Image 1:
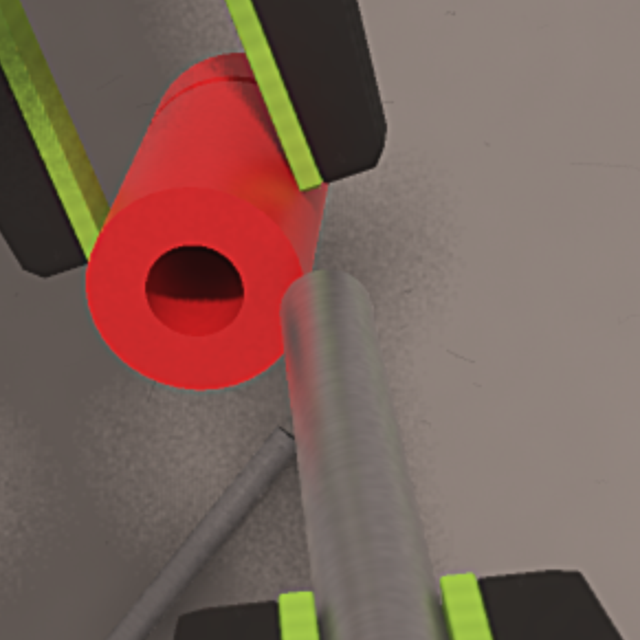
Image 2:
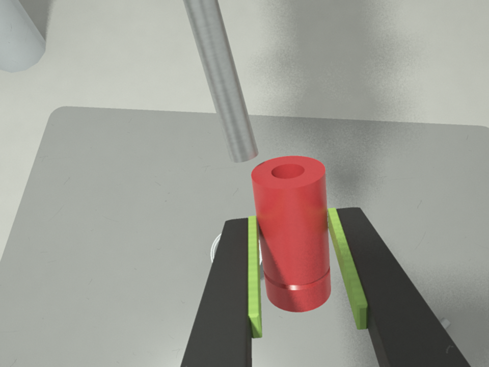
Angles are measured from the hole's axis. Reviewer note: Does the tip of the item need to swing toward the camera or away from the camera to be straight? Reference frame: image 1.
The tip needs to swing 2° toward the camera.
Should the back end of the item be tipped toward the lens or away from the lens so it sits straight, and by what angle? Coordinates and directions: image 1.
Away from the lens, 2°
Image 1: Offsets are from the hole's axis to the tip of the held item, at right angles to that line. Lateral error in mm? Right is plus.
12 mm
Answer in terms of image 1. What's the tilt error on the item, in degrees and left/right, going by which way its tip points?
8° left
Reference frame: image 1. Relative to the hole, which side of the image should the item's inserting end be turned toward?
Right
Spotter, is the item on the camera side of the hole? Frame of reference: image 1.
Yes
